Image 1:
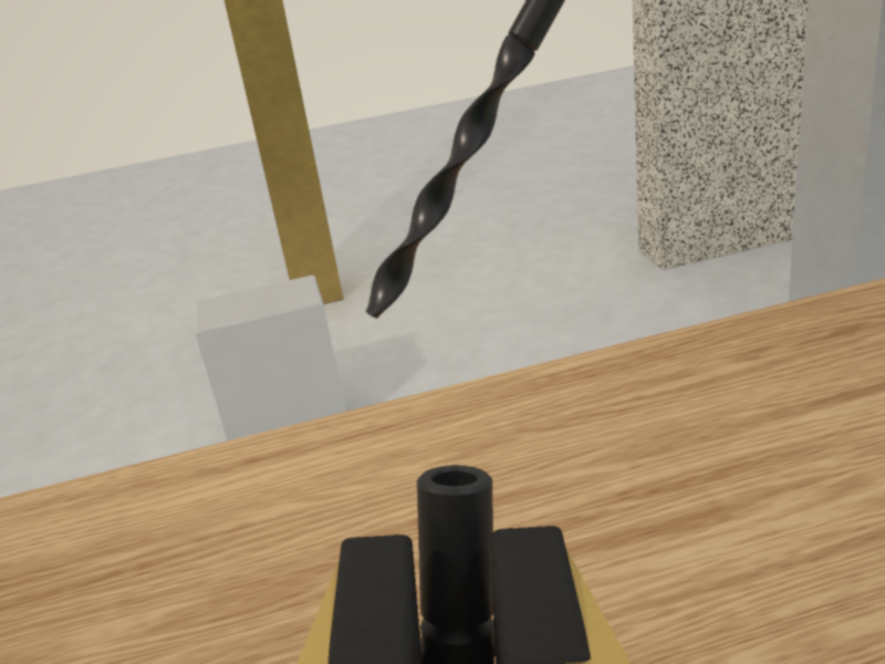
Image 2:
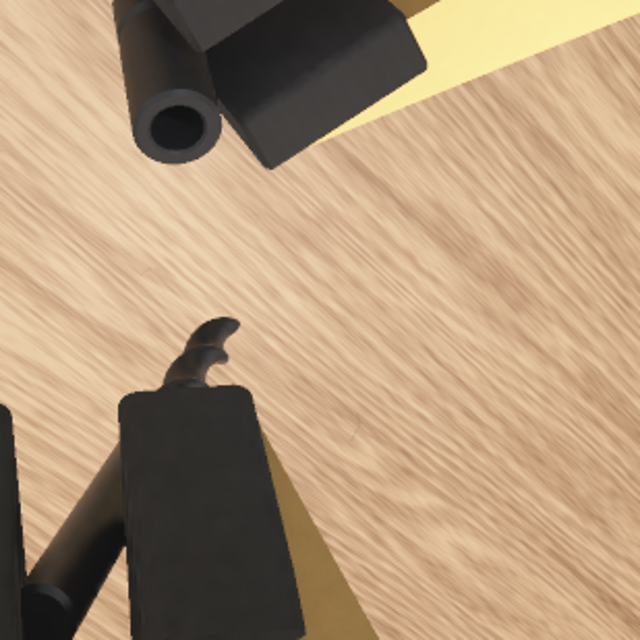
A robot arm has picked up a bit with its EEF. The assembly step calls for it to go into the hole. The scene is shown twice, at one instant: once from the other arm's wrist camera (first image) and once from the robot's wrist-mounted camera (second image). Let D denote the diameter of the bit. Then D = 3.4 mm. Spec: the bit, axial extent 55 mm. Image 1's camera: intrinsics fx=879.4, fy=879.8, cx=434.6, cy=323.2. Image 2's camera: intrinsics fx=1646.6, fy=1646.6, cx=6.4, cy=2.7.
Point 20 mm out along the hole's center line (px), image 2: (207, 277)
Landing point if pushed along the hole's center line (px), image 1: (377, 471)
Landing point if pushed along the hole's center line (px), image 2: (195, 205)

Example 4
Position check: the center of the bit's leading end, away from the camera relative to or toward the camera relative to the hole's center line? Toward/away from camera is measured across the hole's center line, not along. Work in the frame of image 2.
Away

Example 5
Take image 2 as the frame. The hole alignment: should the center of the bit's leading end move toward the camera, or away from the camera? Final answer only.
Toward
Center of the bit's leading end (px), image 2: (220, 330)

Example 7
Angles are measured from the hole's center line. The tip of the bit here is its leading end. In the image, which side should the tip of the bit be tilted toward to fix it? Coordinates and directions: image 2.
Left

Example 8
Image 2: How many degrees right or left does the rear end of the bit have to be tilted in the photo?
12° right.
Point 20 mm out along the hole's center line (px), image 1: (450, 282)

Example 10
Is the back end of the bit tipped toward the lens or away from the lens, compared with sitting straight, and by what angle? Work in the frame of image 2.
Toward the lens, 29°

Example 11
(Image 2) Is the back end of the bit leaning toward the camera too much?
Yes
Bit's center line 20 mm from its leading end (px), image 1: (469, 137)
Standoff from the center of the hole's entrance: 17 mm
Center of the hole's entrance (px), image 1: (454, 476)
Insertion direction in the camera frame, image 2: [-0.02, -0.49, 0.87]
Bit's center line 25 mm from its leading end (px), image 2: (160, 426)
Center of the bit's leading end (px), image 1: (372, 314)
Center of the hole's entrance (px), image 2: (177, 129)

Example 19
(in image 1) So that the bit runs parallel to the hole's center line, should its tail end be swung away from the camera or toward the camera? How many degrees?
3° toward

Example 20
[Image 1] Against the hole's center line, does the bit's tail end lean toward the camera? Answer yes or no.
No
